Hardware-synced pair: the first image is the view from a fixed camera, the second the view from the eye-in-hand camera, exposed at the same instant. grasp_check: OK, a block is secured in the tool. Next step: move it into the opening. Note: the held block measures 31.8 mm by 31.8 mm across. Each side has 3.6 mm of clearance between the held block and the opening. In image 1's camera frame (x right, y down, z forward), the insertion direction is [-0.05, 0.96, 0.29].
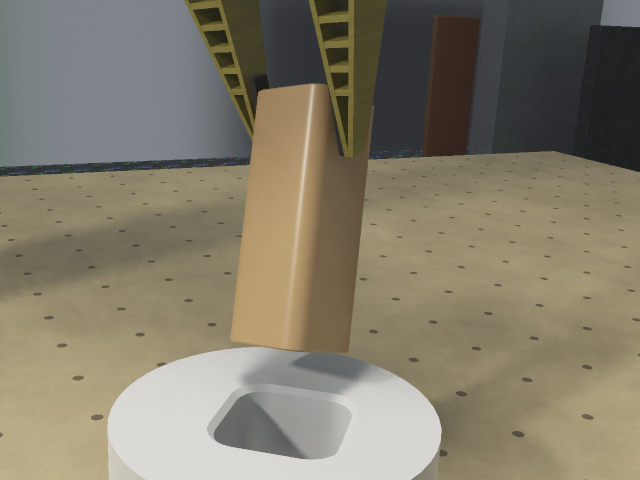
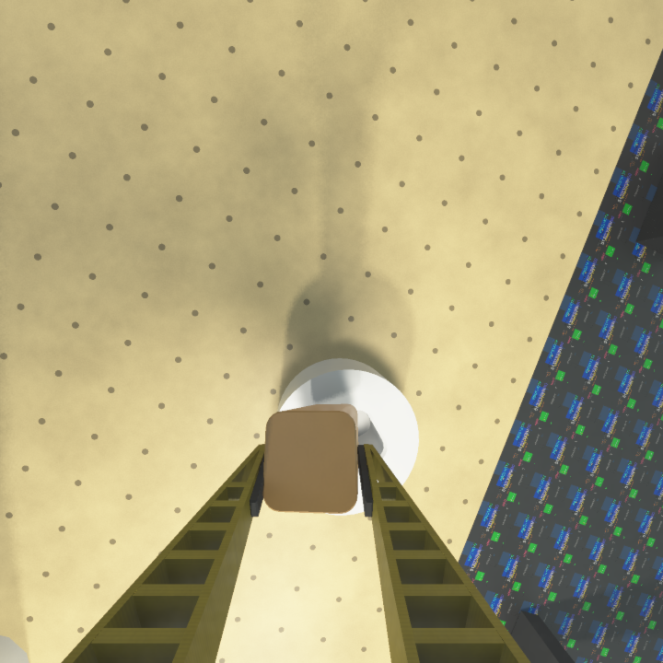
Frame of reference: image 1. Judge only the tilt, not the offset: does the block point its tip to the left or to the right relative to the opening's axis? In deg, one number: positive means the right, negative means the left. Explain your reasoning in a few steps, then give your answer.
Tip at (289, 347)
50 mm back along its center line: (305, 200)
If it were straight, that would be at (295, 202)
The difference has a component of 10.1 px to the right
At about 3.04 px/mm, that's 10.1 / 3.04 = 3.3 mm
Its tail end leans asin(3.3 / 50) = 4° that way, so its tip points to the left
So: -4
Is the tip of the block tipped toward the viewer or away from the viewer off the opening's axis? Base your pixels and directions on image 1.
Toward
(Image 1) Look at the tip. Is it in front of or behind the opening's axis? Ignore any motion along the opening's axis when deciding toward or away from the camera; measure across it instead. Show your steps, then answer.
Image 1: tip at (289, 347), opening at (285, 418)
Image 2: tip at (332, 429), opening at (352, 443)
Let g be the gap along the axis, d the offset away from image 1's camera, and s the offset to the right in image 1
s ≈ 0.4 mm
In image 1 it looks 23.3 mm out along the axis: 0.88 g + 0.48 d = 23.3
In image 2 it looks -11.7 mm out along the axis: 0.47 g - 0.81 d - 0.35 s = -11.7
Solving: g = 14.2 mm, d = 22.5 mm
So: Behind
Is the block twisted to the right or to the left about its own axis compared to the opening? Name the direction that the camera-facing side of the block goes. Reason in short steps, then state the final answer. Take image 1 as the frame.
Across its tip, its midline runs from (256, 342) to (324, 352)
Matched to the opening, that would run from (245, 342) to (334, 352)
So it's rolled about 28° to the left
So: Left
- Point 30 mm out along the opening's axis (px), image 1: (288, 329)
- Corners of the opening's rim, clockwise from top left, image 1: (245, 382), (357, 399), (332, 460), (204, 438)
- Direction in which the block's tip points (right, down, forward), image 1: [-0.11, 0.99, -0.07]
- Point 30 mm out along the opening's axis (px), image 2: (361, 468)
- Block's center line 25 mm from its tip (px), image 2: (328, 435)
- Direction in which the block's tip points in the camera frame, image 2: [0.10, 0.24, 0.97]
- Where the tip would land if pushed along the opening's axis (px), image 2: (330, 421)
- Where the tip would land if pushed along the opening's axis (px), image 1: (287, 385)
